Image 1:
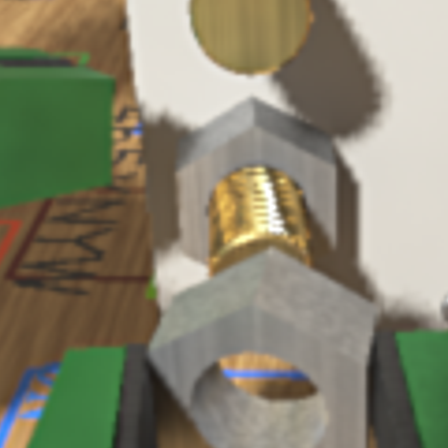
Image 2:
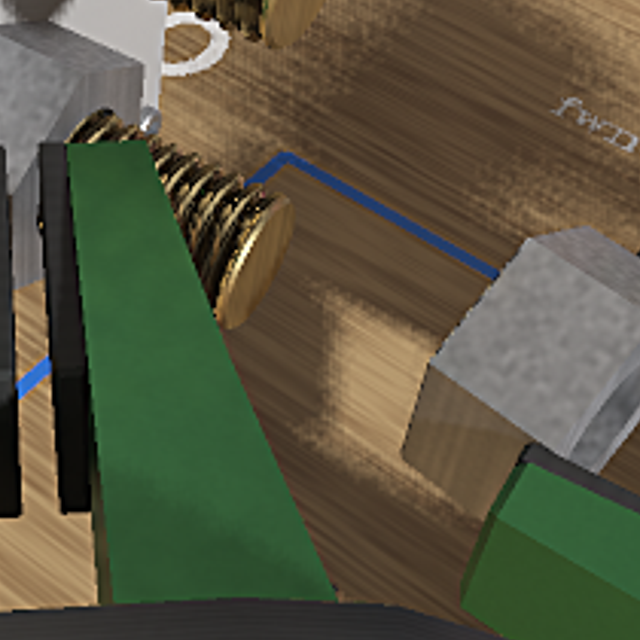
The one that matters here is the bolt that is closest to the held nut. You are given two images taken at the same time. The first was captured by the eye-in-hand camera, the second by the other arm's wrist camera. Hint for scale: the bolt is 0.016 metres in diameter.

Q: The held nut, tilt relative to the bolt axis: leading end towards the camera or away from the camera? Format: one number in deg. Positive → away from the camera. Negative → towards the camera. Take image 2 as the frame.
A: 8
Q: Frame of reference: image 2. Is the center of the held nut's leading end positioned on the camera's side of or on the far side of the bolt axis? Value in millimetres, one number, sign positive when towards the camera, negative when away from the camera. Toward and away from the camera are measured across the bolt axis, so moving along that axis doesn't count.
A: 1.9
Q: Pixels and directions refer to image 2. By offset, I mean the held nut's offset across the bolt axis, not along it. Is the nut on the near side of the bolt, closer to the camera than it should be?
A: Yes
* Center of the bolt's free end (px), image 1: (261, 281)
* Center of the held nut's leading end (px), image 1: (277, 349)
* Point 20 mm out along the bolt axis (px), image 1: (266, 355)
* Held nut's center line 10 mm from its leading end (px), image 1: (263, 394)
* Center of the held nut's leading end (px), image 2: (491, 339)
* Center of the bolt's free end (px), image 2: (261, 266)
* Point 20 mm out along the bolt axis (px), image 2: (434, 351)
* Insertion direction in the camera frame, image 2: [-0.83, -0.42, 0.36]
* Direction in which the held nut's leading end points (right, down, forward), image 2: [-0.70, -0.54, 0.47]
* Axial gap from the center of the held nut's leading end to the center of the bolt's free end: 24.6 mm
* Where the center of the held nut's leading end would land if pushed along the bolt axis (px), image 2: (272, 233)
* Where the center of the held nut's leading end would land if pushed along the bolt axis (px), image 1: (270, 258)
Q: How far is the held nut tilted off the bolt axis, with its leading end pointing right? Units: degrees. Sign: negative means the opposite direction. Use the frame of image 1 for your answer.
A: 12
